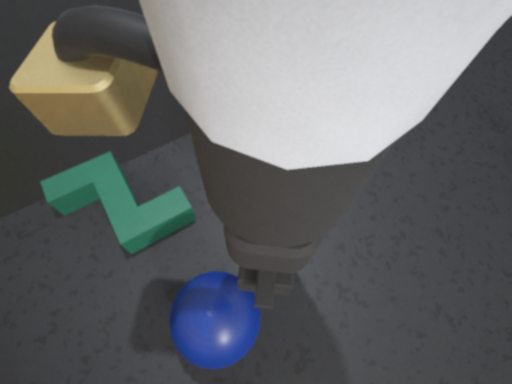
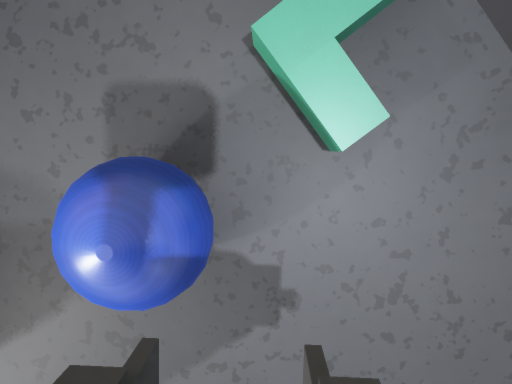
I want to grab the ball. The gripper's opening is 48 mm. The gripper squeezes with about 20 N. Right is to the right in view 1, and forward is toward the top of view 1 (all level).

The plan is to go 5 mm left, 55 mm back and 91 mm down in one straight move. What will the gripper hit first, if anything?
The ball
